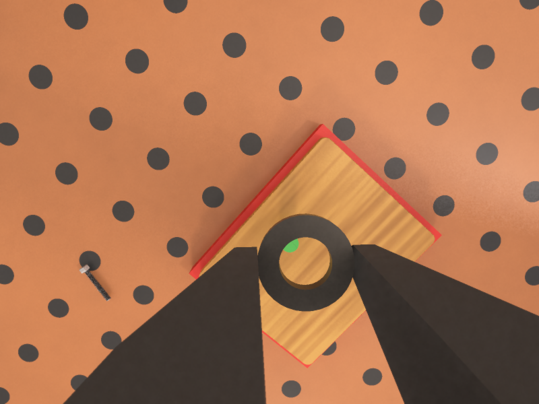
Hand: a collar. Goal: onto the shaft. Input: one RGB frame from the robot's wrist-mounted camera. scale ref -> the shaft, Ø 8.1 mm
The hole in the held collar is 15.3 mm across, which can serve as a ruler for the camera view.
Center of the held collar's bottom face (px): (304, 259)
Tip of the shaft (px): (289, 244)
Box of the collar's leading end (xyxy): [258, 213, 351, 305]
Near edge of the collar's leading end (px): (292, 215)
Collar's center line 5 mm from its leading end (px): (305, 263)
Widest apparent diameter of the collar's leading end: 93 px
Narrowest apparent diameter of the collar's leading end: 91 px
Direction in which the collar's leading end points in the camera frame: [0.03, -0.06, 1.00]
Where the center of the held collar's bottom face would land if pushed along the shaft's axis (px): (291, 216)
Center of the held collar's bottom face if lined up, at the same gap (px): (302, 299)
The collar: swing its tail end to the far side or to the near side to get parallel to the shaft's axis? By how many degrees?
Far side, 8°
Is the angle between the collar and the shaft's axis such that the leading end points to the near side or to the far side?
Far side
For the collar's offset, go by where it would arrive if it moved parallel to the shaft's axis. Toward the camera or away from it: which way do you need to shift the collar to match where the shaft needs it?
Away
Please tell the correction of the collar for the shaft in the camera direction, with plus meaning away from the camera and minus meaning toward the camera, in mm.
+12 mm
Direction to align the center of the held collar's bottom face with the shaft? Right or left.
Left
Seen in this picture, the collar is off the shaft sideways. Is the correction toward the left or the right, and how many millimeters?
Toward the left, 4 mm
